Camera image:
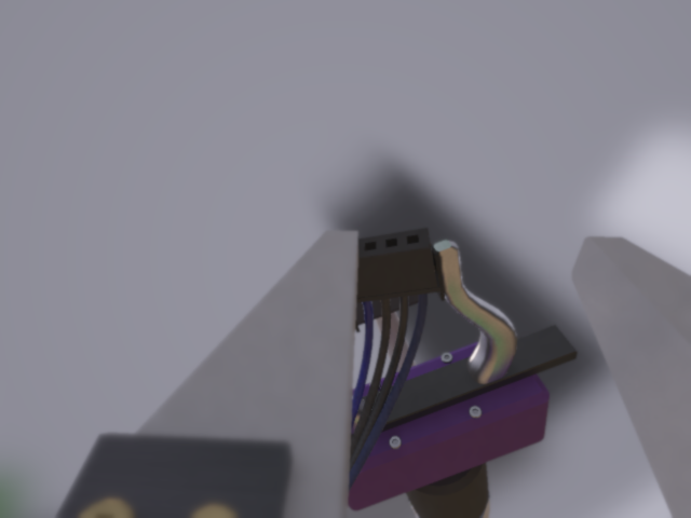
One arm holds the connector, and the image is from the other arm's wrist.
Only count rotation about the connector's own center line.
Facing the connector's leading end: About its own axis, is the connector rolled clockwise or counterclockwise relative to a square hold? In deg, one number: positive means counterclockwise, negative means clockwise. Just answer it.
-17
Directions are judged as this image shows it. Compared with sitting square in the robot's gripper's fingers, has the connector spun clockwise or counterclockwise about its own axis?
Clockwise
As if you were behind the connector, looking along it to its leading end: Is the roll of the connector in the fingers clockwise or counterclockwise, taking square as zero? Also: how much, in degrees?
Counterclockwise, 17 degrees
